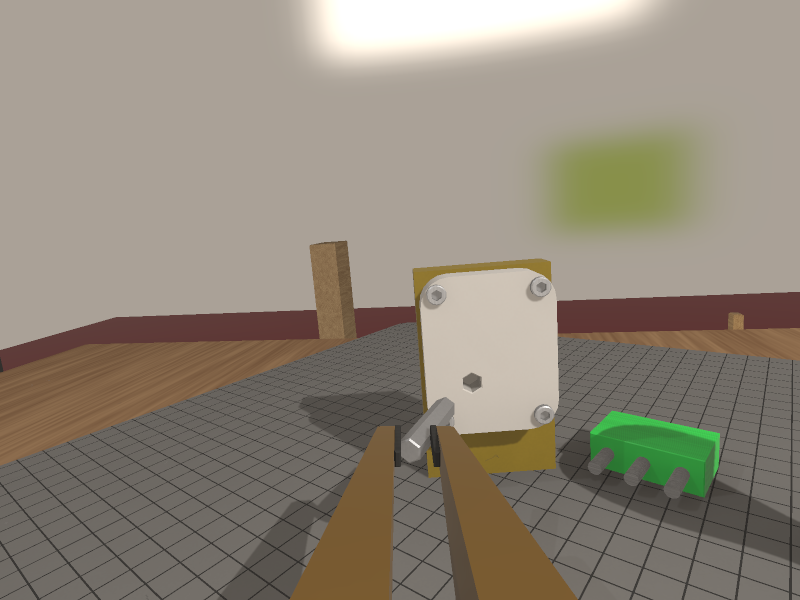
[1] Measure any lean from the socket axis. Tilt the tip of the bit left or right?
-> Left
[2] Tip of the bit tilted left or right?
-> Right
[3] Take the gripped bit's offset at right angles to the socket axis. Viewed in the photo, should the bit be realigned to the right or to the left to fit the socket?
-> Right
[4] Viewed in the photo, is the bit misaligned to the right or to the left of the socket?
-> Left
